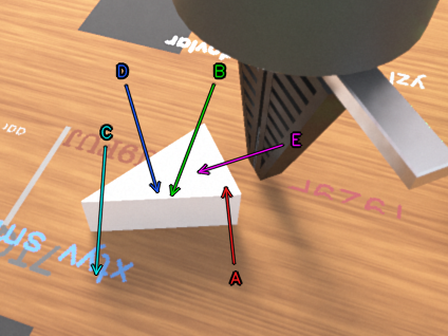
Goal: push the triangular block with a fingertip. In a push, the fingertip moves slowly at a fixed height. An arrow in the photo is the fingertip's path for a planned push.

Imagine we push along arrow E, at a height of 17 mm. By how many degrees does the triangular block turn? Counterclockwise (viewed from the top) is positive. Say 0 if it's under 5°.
0
